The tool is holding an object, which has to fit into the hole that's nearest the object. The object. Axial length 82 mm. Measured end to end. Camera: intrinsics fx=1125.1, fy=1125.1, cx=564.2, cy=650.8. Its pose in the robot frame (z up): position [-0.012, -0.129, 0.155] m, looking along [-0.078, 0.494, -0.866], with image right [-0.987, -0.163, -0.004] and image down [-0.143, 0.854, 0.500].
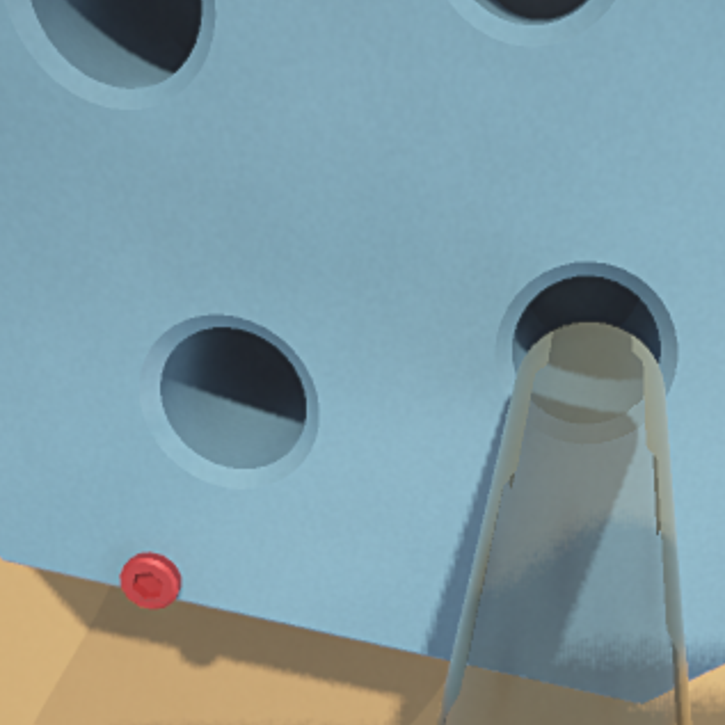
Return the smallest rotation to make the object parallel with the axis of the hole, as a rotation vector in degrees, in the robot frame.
[4, -2, 0]
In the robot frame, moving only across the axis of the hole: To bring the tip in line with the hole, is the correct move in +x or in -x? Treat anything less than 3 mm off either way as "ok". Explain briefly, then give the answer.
Move right ≈ -0.1 mm, along [-0.98, -0.22, 0.00]
Move away from the camera ≈ -1.8 mm, along [-0.22, 0.98, 0.00]
x: -0.1 × -0.98 + -1.8 × -0.22 = 0.5 mm
Final answer: ok
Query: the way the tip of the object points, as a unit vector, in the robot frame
[-0.03, -0.07, -1.00]
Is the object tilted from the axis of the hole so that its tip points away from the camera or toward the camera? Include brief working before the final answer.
Tip at [589, 394]
50 mm back along its center line: [567, 688]
If it were straight, that would be at [601, 642]
The difference has a component of 45.4 px away from the camera
At about 13.94 px/mm, that's 45.4 / 13.94 = 3.3 mm
Its back end leans asin(3.3 / 50) = 4° that way, so its tip points toward the camera
Final answer: toward
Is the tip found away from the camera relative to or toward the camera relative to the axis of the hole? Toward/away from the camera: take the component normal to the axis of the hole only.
away
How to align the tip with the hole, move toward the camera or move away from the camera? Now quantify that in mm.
toward, 1.8 mm
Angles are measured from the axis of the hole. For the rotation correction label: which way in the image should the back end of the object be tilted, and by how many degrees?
Right, 3°
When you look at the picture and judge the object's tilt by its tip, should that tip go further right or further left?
The tip should go further left.
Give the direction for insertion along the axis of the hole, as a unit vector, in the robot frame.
[0.00, 0.00, -1.00]
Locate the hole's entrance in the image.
[586, 356]
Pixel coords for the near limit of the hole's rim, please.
[582, 279]
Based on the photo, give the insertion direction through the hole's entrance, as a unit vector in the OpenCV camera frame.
[0.00, -0.50, 0.87]
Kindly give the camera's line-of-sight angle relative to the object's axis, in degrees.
21°
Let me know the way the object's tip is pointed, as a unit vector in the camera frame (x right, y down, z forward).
[0.05, -0.56, 0.83]
